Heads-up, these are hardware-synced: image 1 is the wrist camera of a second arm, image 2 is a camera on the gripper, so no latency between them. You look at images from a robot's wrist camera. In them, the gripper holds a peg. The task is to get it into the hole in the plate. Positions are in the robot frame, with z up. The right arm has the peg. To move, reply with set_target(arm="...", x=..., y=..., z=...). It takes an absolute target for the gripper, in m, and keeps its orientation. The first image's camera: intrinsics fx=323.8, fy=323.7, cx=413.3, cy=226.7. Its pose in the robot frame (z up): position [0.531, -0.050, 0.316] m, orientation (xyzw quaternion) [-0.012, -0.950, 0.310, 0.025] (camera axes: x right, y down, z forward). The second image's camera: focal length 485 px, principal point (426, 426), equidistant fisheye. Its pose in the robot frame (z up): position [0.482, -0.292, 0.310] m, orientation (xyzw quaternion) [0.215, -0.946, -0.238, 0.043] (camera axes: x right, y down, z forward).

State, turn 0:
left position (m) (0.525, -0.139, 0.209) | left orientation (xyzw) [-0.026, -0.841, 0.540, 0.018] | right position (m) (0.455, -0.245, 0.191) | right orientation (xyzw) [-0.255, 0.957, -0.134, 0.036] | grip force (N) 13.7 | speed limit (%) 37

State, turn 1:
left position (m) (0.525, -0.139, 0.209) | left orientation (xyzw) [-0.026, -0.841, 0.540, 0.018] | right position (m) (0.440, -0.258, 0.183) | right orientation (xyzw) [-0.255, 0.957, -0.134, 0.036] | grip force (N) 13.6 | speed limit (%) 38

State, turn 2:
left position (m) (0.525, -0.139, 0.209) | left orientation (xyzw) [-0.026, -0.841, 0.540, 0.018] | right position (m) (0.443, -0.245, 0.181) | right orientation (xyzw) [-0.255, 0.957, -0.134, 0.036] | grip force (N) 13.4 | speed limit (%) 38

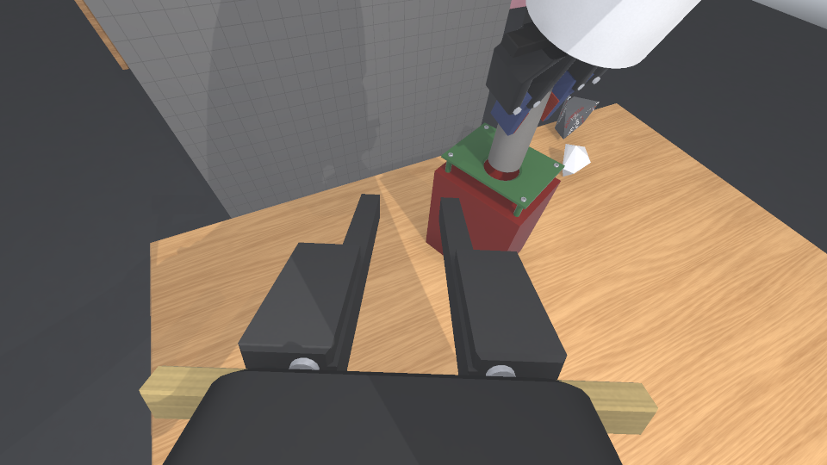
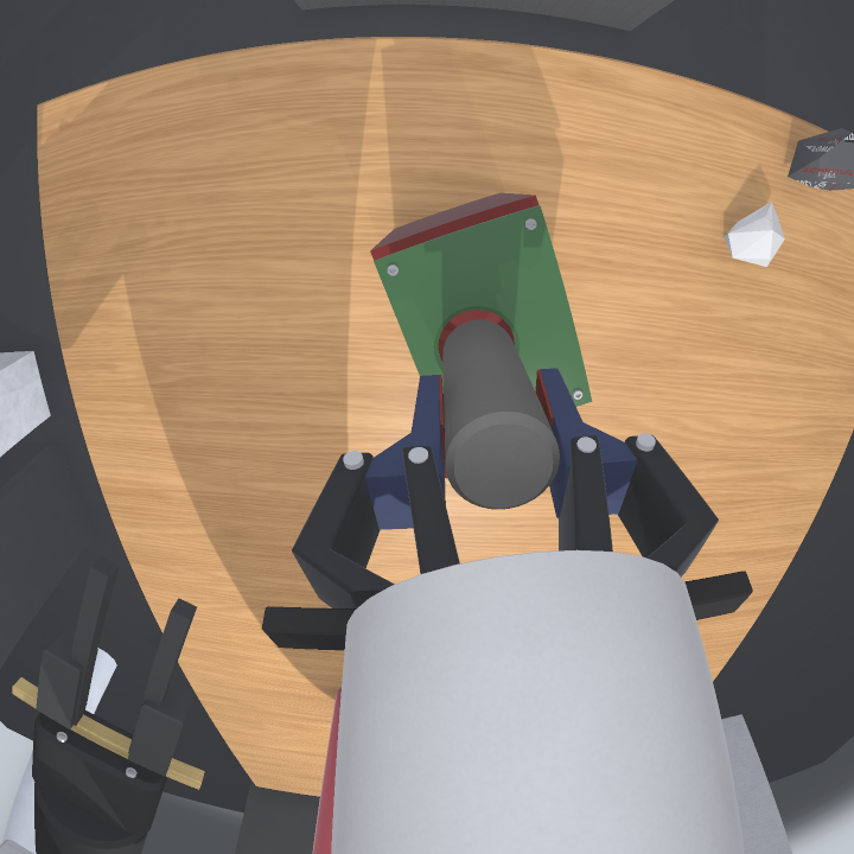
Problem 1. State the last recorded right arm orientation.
[-0.255, 0.957, -0.134, 0.036]
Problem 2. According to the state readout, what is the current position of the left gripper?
(0.525, -0.139, 0.209)
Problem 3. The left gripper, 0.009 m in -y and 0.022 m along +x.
set_target(arm="left", x=0.547, y=-0.148, z=0.209)
